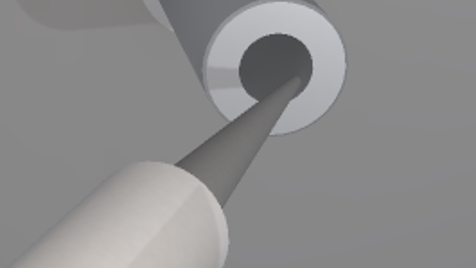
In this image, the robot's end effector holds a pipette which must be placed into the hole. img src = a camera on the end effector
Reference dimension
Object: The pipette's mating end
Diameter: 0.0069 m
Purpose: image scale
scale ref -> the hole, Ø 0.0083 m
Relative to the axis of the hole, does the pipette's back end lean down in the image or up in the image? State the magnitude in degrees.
Up, 1°
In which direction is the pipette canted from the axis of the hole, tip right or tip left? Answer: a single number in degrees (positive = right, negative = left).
26
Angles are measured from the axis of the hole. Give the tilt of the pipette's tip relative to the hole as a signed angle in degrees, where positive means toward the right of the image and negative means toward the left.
+26°
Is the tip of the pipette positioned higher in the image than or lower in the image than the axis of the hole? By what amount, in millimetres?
Lower, 1.0 mm
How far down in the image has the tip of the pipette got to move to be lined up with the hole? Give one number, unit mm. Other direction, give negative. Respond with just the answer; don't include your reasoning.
-1.0
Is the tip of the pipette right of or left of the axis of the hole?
Right
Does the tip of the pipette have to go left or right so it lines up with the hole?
Left
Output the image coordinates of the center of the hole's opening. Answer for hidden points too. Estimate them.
(275, 69)
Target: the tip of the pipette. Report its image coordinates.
(294, 81)
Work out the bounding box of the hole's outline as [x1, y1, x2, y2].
[239, 33, 312, 104]
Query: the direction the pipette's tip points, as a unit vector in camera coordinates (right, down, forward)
[0.43, -0.26, 0.86]
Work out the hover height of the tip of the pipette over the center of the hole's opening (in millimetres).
1.4 mm
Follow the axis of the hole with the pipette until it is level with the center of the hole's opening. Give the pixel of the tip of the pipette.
(292, 77)
